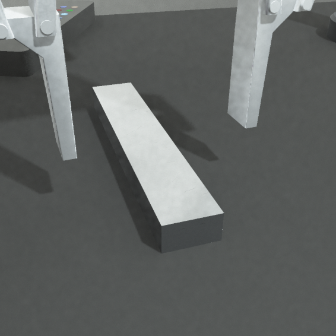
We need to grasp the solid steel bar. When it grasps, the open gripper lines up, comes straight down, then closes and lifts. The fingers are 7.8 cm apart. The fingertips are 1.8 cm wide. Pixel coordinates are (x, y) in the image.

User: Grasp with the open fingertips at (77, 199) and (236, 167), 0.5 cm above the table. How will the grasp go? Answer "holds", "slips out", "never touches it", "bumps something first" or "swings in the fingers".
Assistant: holds
